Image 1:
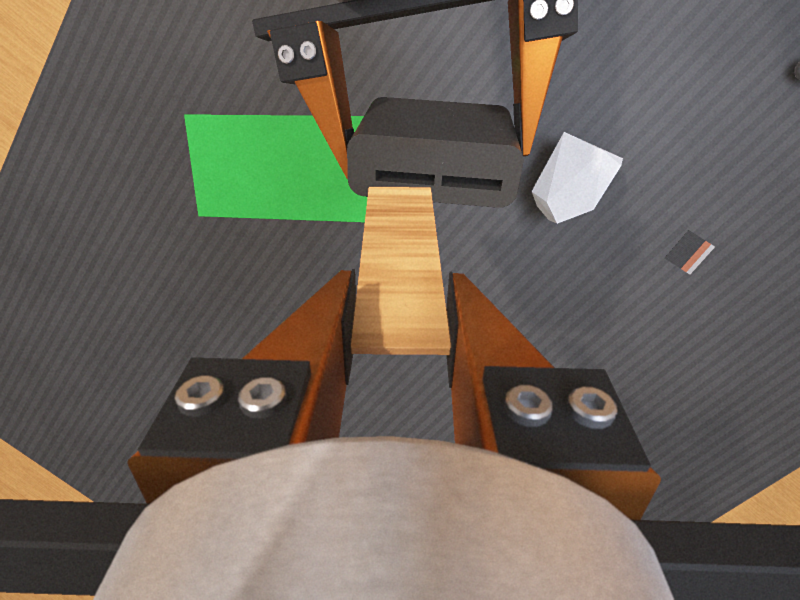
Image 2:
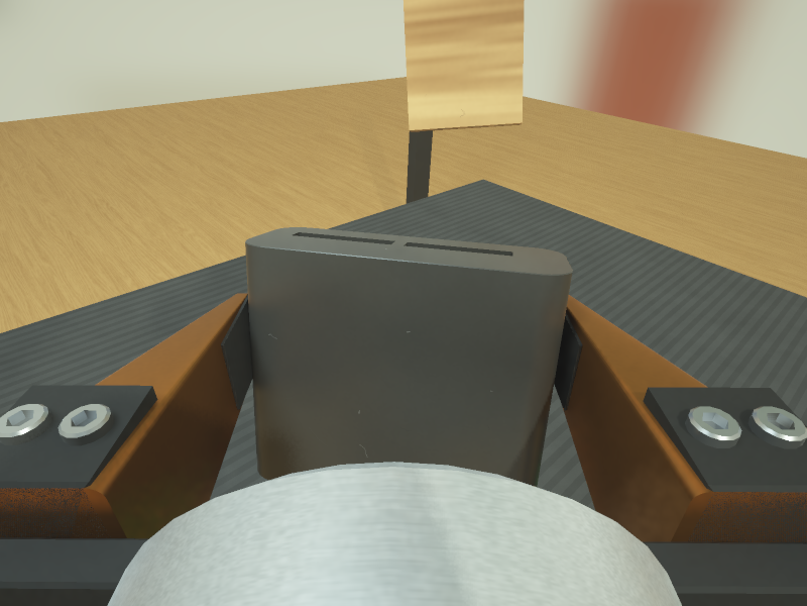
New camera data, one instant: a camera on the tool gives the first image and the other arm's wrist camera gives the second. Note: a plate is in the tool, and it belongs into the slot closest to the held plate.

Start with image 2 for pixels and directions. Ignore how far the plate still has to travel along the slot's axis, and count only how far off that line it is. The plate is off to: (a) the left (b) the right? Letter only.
a
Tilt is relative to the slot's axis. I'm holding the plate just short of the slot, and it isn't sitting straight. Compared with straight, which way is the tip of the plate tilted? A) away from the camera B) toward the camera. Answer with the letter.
B
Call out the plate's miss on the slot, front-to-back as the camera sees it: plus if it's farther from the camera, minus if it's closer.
-5.1 mm
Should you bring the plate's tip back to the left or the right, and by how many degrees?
The left, 6°
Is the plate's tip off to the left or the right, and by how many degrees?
The right, 6°
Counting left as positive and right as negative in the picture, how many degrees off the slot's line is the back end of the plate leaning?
6°
